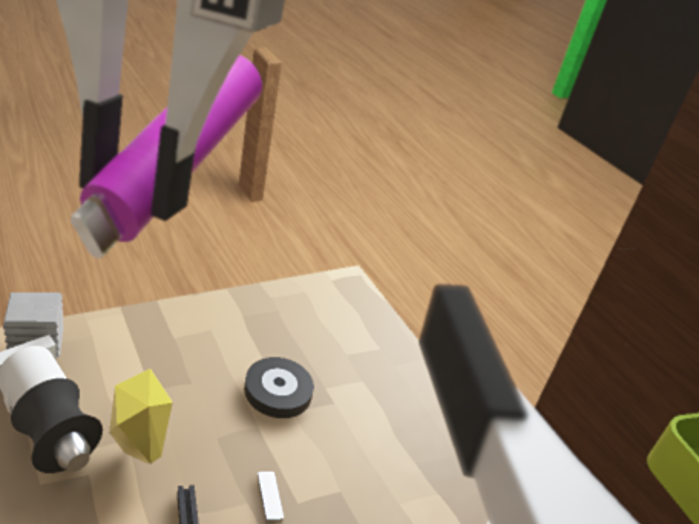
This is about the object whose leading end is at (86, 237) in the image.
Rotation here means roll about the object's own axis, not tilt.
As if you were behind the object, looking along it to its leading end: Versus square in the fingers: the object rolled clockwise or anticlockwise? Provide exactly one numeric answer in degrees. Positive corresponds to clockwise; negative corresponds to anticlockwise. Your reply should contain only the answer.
+25
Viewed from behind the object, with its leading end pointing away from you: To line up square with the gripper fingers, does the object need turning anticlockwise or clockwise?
Anticlockwise
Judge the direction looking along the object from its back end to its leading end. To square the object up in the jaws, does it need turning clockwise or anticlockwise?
Anticlockwise
